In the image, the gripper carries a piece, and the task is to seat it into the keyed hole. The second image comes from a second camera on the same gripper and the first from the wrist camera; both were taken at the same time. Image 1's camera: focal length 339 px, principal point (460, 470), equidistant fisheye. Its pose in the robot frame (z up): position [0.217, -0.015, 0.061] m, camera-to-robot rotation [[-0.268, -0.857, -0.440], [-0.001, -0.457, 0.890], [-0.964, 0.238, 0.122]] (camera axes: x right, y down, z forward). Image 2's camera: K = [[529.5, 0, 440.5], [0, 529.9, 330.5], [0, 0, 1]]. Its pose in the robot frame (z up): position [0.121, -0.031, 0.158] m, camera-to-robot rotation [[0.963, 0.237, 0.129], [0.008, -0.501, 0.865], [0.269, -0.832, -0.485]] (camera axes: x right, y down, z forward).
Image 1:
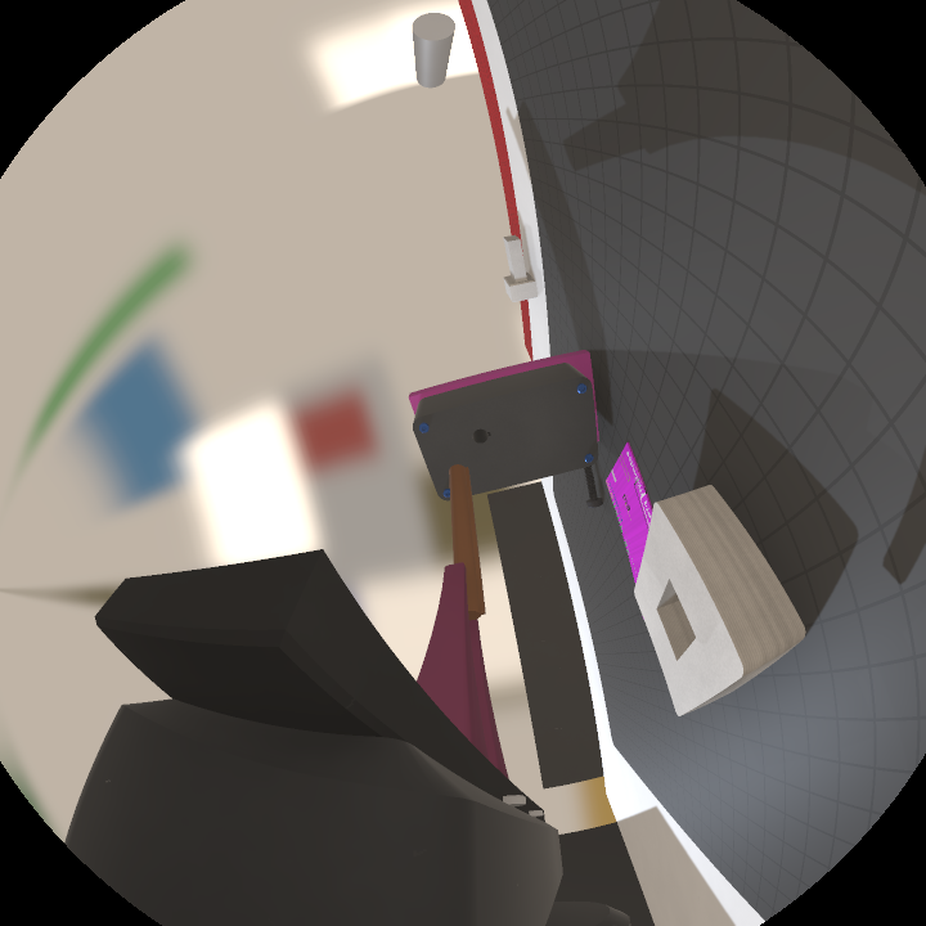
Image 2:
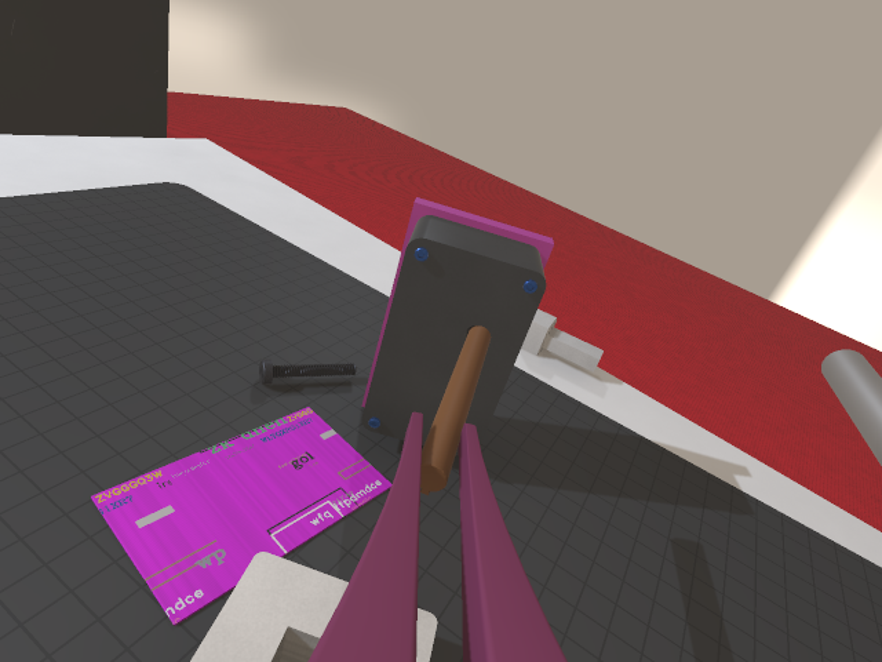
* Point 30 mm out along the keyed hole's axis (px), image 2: (472, 381)
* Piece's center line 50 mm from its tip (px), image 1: (465, 571)
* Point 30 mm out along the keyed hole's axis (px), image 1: (486, 469)
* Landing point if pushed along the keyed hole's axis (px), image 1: (456, 445)
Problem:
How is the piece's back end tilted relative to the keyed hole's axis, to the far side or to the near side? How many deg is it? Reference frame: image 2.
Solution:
Near side, 2.3°
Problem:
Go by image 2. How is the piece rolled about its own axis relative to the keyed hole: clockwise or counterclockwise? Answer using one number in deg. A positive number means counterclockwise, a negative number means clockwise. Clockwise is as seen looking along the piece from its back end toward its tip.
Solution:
0.0
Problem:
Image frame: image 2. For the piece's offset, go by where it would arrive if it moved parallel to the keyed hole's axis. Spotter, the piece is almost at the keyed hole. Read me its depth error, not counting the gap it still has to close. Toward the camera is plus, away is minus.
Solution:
+12 mm
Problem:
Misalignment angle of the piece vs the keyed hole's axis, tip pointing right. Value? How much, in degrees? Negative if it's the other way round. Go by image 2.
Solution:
+7.8
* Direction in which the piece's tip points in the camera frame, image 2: [0.22, -0.43, 0.87]
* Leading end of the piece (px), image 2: (479, 336)
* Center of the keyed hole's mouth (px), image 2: (475, 334)
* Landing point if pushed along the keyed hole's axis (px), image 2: (481, 304)
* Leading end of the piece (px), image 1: (457, 470)
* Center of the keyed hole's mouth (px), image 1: (480, 436)
